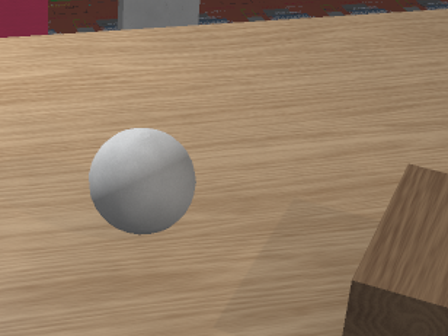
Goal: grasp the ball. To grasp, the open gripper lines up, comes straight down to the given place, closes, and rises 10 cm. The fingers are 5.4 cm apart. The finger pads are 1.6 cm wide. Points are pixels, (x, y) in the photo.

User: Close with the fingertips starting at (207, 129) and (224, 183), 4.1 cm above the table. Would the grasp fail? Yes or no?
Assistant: Yes
